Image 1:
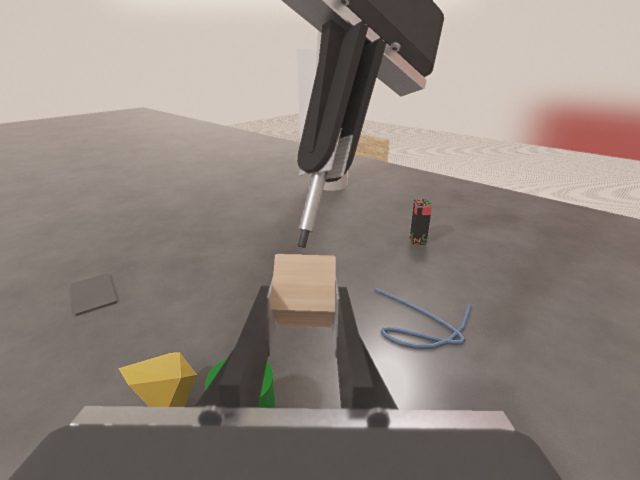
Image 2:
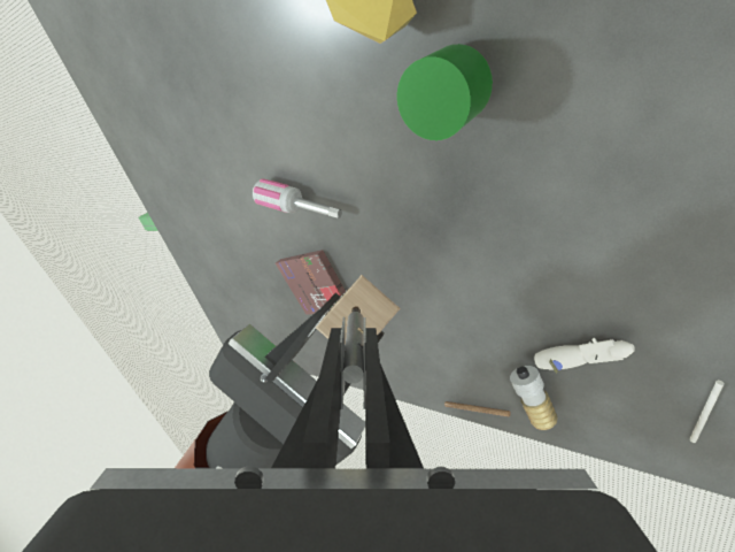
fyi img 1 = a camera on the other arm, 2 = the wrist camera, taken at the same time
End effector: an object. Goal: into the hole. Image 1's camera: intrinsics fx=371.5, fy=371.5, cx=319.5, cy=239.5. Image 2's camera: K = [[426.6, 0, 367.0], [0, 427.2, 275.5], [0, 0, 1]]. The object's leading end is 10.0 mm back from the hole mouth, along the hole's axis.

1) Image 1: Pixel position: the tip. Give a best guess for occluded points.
[301, 246]
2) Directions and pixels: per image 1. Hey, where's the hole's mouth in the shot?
[300, 269]
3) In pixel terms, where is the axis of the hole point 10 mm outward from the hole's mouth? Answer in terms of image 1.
[301, 246]
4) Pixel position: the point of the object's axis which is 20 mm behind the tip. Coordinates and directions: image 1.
[312, 202]
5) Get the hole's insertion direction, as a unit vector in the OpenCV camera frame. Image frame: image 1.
[-0.03, 0.92, -0.40]
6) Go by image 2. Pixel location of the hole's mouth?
[356, 310]
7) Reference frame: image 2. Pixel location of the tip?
[356, 311]
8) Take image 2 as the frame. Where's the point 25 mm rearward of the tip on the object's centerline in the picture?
[354, 337]
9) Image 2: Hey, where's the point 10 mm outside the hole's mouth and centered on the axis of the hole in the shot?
[355, 311]
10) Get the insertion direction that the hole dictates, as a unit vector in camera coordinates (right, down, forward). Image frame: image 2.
[-0.02, 0.04, 1.00]
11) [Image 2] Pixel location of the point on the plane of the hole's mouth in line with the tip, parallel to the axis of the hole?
[356, 310]
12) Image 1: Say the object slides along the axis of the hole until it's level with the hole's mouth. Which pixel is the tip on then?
[300, 269]
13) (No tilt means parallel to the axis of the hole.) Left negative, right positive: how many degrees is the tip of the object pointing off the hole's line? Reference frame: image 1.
-11°
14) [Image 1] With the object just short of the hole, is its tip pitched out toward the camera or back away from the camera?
Back away from the camera
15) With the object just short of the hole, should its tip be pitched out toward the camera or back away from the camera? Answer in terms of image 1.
Out toward the camera
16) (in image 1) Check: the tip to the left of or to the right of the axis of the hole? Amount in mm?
0.0 mm
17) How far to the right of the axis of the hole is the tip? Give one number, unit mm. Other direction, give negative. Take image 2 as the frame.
0.0
